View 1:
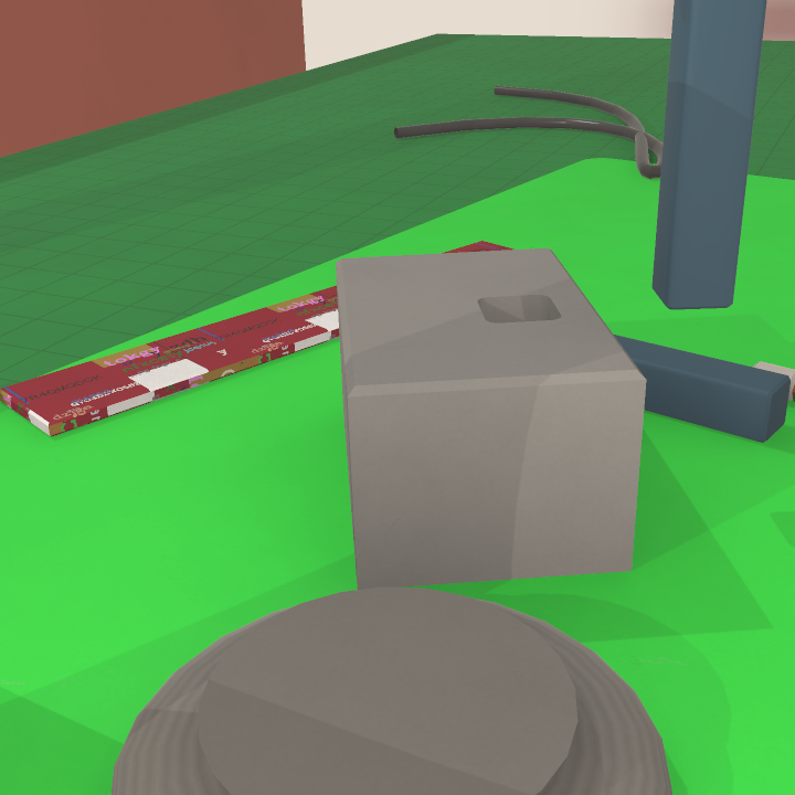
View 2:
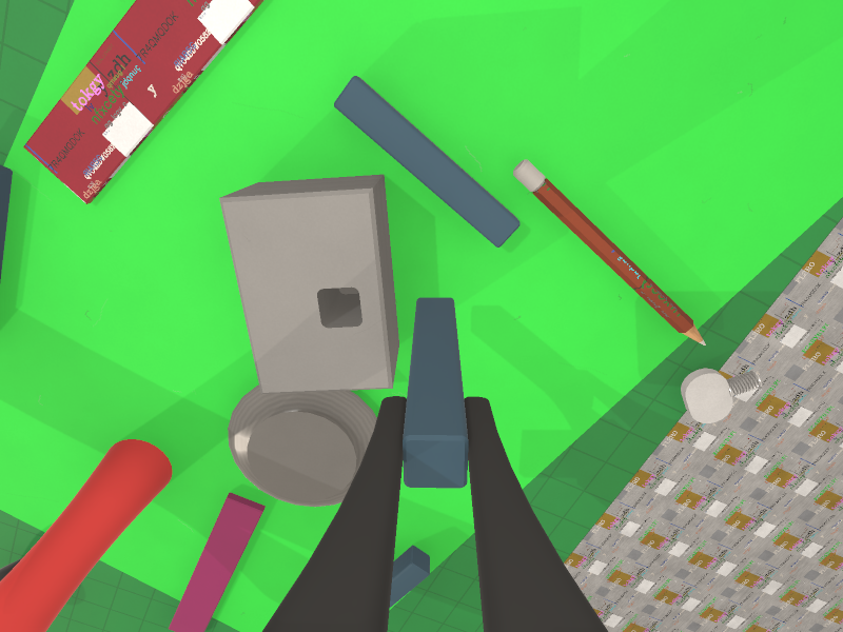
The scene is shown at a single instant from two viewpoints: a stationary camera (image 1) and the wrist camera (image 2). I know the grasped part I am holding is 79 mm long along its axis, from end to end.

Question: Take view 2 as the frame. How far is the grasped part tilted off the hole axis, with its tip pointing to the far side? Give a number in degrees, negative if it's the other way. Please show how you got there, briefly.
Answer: If it were straight, the grasped part would be seen about 22° from end-on
It's seen about 22° from end-on
Its tail end leans 22 - 22 = 0°
Answer: 0
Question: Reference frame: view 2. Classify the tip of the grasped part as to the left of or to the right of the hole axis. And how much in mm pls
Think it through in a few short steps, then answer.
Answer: Tip at (435, 314), hole at (339, 307)
Gap along the axis ≈ 1.4 mm
Pushed straight in, it lands at (435, 312)
Its miss has a component of 93.9 px right
Scale that way ≈ 2.9 px/mm
Offset = 93.9 / 2.9 = 32.4 mm
Answer: Right, 32.4 mm
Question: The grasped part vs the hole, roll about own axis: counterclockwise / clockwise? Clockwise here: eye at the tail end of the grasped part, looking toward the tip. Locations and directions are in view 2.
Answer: Clockwise
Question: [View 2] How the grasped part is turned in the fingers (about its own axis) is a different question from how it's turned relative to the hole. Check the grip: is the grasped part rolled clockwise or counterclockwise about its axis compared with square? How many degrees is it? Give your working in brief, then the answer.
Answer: Across its tip, its midline runs from (418, 314) to (451, 314)
Square in the fingers, that would run from (418, 314) to (451, 314)
So it's rolled about 0°
Answer: 0°
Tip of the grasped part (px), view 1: (691, 298)
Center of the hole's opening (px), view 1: (518, 308)
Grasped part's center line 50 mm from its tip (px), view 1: (717, 23)
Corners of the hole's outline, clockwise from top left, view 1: (475, 297), (547, 294), (564, 319), (487, 323)
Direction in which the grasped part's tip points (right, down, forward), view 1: [0.03, 0.91, 0.42]
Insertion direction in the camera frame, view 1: [0.03, 0.91, 0.42]
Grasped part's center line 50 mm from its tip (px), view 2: (435, 389)
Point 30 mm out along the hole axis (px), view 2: (321, 345)
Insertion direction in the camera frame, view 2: [0.03, -0.38, 0.93]
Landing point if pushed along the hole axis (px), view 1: (690, 305)
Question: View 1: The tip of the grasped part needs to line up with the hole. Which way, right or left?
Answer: Left
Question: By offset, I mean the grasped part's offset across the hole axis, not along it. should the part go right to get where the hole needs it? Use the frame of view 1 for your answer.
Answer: no
